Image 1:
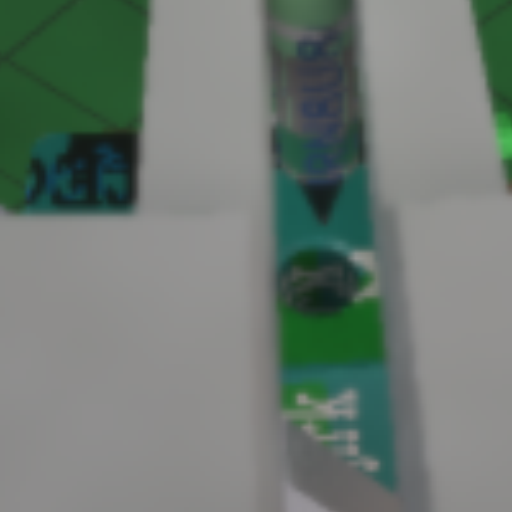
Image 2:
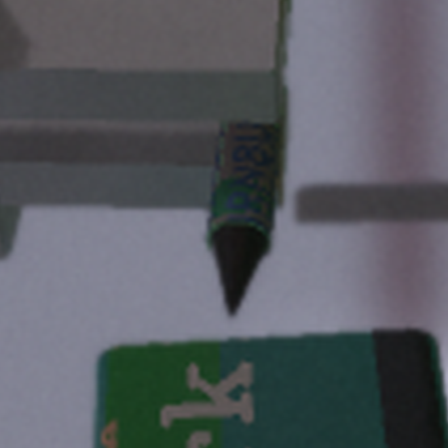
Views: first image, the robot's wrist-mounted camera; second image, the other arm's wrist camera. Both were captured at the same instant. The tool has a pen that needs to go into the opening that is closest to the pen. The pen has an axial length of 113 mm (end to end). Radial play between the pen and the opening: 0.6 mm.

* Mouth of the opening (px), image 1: [317, 277]
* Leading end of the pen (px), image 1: [323, 222]
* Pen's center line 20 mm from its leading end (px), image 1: [315, 102]
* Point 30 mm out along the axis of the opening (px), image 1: [307, 129]
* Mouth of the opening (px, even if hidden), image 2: [224, 392]
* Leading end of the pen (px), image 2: [231, 315]
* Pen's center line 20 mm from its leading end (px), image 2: [243, 194]
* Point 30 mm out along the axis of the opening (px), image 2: [219, 202]
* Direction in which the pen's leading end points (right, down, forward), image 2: [-0.06, 0.76, -0.65]
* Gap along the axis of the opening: 10.3 mm
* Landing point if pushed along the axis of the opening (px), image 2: [234, 386]
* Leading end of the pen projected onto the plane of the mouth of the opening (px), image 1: [326, 268]
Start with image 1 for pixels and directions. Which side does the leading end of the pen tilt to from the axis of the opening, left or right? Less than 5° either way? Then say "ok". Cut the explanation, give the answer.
ok
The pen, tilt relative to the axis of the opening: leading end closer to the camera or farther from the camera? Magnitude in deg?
6° closer
